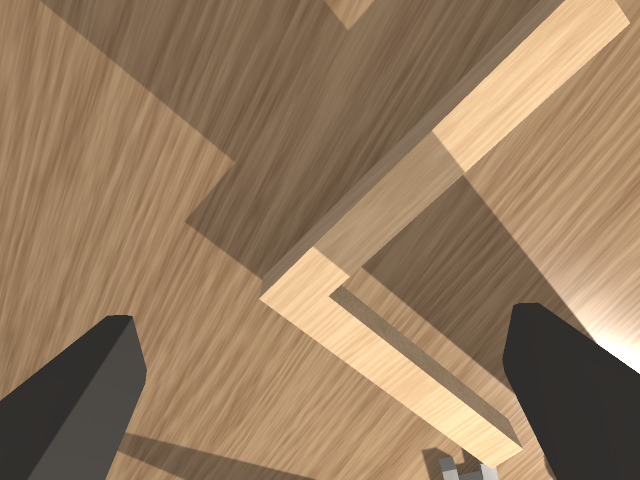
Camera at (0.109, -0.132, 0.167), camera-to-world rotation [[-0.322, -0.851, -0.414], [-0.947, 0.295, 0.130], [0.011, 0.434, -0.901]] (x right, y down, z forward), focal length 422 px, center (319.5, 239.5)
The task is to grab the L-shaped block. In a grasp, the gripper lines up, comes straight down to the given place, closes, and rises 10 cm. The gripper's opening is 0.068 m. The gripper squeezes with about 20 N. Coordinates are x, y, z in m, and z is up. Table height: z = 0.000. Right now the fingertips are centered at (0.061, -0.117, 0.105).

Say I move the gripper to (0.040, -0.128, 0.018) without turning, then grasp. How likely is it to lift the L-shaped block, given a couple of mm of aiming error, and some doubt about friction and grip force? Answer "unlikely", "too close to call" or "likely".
too close to call
